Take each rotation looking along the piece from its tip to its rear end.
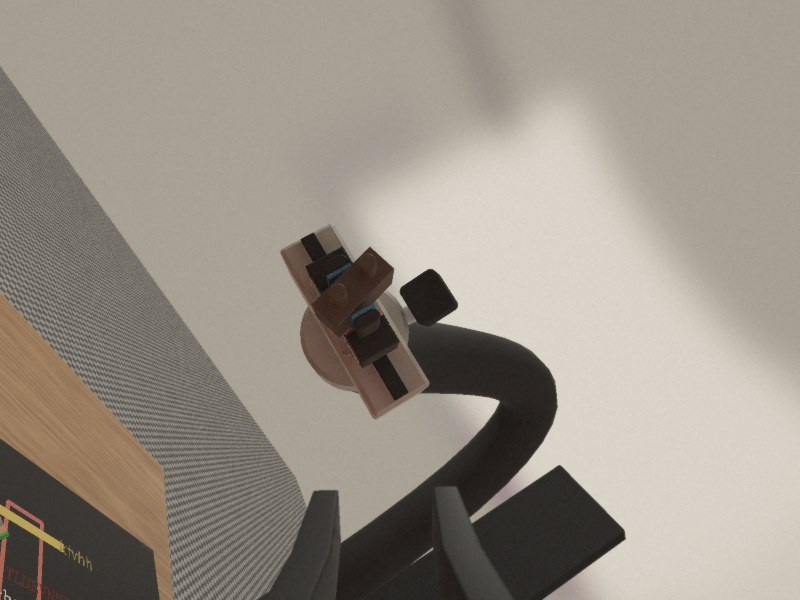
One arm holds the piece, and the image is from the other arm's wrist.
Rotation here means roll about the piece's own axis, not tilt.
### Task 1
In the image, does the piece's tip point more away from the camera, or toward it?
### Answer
toward
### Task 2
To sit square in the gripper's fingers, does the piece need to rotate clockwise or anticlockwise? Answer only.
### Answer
clockwise
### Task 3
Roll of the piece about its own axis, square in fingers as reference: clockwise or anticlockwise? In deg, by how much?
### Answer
anticlockwise, 16 deg
